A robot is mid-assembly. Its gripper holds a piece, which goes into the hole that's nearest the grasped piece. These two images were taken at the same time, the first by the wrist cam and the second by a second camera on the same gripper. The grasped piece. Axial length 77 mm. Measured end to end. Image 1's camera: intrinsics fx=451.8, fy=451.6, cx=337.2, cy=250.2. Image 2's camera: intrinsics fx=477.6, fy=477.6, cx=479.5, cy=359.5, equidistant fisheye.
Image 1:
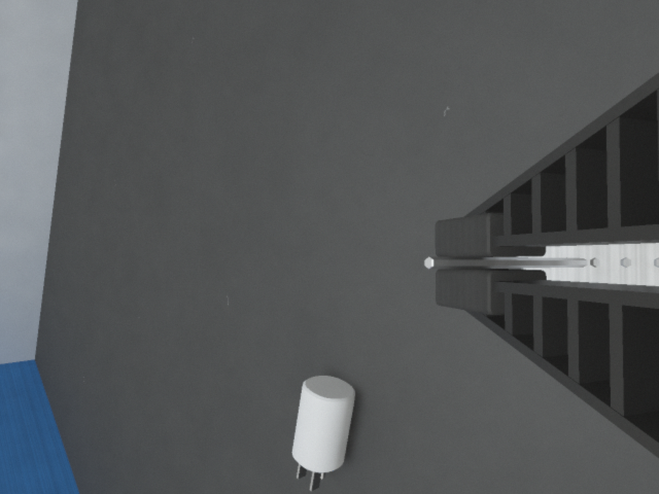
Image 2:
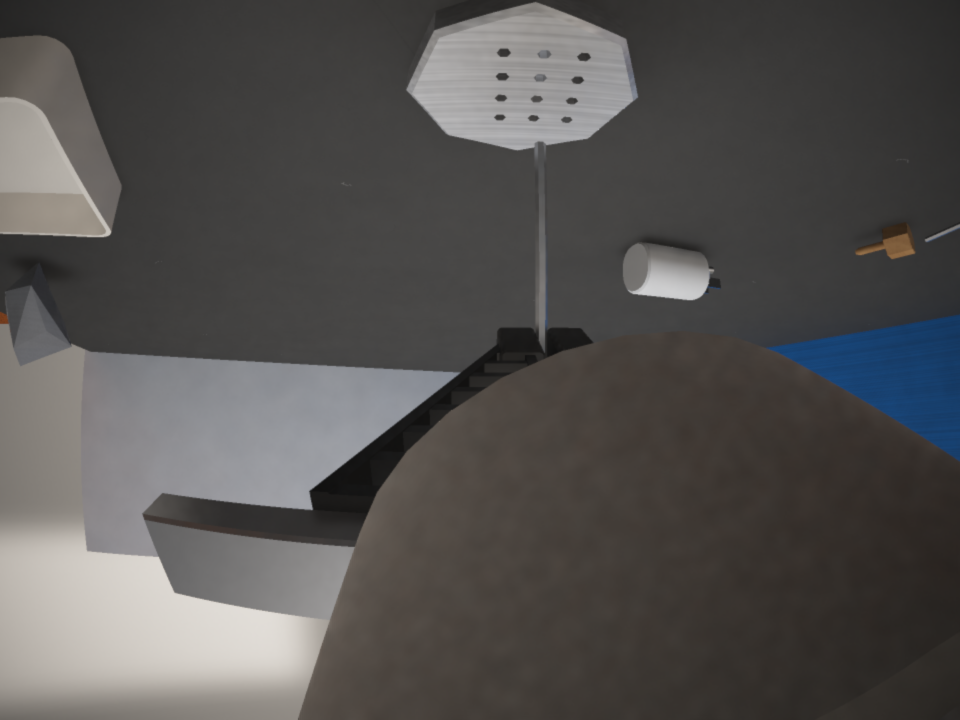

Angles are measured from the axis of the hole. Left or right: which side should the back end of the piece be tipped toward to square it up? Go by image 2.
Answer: Right

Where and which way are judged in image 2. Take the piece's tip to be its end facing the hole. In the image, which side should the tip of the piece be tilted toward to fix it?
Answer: Left

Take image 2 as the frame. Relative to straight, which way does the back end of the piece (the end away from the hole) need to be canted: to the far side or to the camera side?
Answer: Camera side

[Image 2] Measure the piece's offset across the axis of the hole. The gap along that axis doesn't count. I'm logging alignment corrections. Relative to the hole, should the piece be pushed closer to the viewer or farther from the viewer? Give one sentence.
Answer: It should be pushed farther from the viewer.

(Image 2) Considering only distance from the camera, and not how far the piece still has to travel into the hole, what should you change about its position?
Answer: Move it farther from the camera
